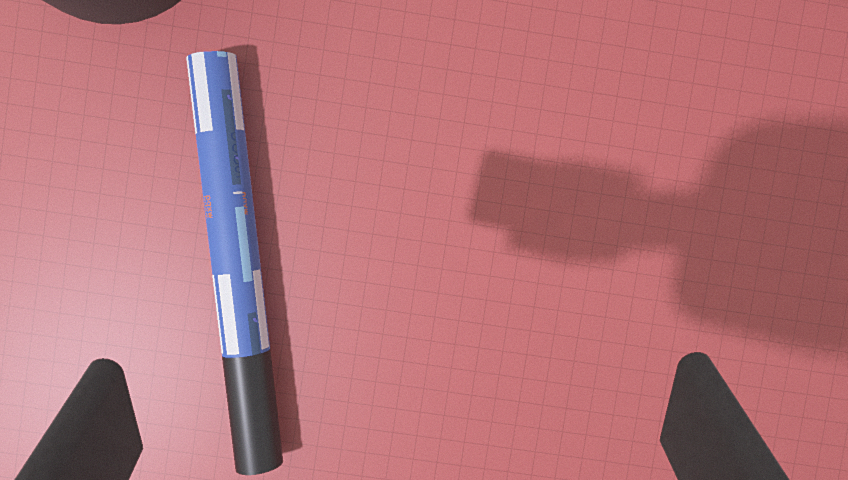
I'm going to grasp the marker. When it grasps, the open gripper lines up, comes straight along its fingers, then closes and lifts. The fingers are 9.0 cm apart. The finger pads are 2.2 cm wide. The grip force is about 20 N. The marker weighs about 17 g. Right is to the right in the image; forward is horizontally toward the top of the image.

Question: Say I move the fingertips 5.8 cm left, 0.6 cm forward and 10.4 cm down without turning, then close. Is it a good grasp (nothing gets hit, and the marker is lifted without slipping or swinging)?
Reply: No
